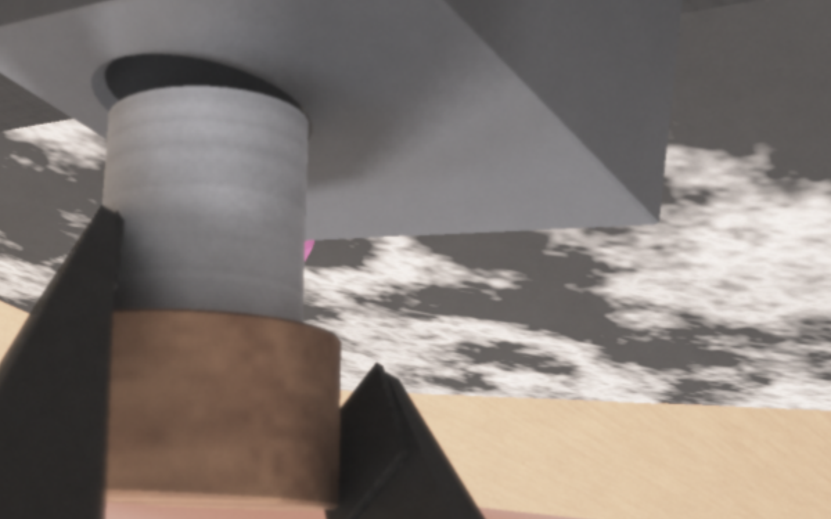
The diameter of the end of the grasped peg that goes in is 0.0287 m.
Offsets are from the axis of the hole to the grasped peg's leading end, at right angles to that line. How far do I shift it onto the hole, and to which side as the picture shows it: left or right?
1.5 mm to the left
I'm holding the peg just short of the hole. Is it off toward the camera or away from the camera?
It's off toward the camera.
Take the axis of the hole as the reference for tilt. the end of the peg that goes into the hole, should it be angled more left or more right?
right
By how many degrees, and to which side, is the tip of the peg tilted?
10° to the left
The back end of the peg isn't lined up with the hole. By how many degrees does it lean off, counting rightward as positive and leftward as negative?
+10°
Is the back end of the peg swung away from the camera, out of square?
Yes
